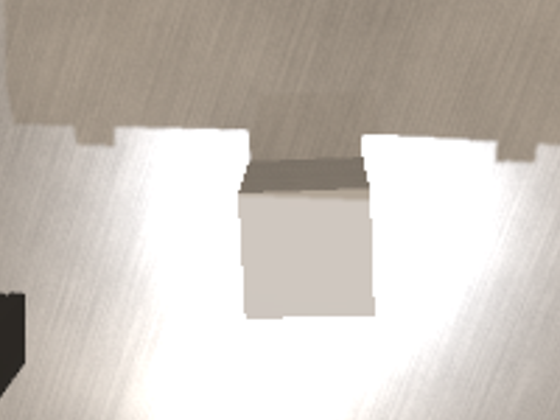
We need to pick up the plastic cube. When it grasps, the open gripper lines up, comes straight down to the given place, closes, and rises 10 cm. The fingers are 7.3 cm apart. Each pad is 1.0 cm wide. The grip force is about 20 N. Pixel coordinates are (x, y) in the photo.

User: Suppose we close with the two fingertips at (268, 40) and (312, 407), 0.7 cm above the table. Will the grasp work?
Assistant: Yes.
